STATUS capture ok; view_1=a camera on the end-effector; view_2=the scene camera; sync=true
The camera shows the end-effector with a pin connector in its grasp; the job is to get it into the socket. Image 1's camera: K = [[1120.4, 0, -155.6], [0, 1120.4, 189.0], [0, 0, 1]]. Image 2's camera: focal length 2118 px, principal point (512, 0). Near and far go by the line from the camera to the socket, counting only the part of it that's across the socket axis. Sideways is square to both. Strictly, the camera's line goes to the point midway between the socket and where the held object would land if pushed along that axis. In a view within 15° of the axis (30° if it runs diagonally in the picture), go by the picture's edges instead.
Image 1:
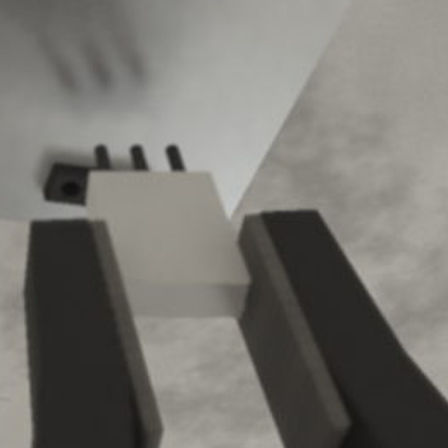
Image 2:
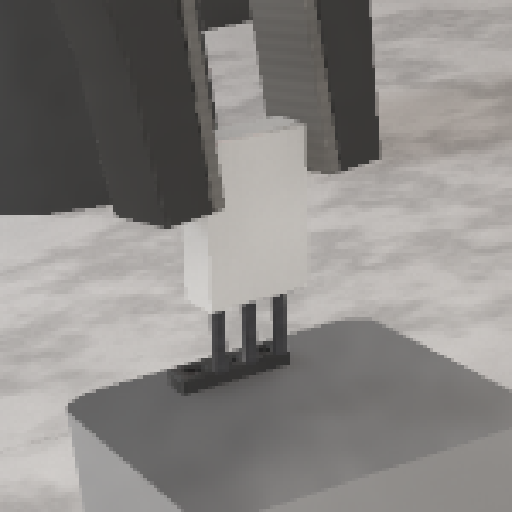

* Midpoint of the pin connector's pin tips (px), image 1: (136, 149)
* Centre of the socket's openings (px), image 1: (101, 194)
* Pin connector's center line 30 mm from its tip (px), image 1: (173, 284)
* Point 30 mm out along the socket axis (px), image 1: (143, 344)
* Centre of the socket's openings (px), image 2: (228, 359)
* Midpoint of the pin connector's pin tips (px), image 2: (250, 361)
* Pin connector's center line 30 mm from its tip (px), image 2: (243, 151)
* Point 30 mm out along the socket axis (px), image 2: (196, 156)
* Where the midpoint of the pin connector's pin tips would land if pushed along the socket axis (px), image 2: (253, 379)
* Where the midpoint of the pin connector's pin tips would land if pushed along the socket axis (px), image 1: (132, 138)
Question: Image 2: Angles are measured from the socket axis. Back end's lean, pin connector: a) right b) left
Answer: a
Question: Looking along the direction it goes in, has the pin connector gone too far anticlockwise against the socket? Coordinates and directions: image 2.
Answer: Yes
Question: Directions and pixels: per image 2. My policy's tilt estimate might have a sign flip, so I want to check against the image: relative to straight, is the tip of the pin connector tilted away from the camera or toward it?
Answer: The tip is tilted away from the camera.
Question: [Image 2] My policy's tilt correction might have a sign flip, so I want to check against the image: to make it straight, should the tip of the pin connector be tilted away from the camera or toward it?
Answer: The tip should be tilted toward the camera.
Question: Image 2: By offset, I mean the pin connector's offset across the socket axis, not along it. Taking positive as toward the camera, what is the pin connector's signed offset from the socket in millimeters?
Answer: +11.0 mm
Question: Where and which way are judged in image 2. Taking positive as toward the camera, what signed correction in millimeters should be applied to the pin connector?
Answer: -11.0 mm
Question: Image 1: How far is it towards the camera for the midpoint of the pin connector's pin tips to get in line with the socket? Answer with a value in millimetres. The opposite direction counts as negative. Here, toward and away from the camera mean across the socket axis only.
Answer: -9.3
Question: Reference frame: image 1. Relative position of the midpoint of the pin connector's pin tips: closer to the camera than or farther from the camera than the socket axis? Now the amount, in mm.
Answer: Closer, 9.3 mm
